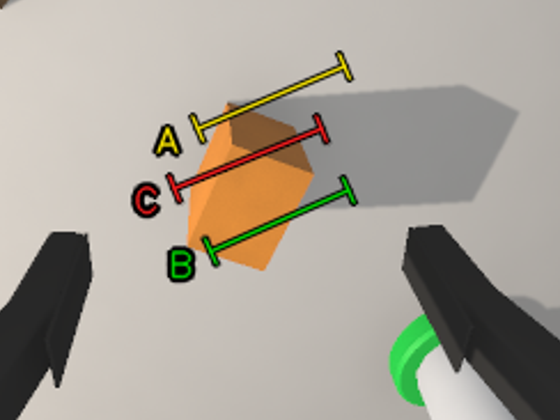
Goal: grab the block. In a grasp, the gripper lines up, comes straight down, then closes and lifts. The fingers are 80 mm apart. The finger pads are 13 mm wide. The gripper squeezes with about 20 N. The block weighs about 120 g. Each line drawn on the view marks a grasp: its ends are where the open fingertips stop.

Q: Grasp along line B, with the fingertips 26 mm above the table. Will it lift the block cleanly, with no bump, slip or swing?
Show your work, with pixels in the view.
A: Open fingertips: (210, 251) and (348, 190)
Way in: clear.
The fingers overlap it by 36 mm from their tips.
They meet a corner or a slope.
That's too steep for friction to hold.
Answer: No.
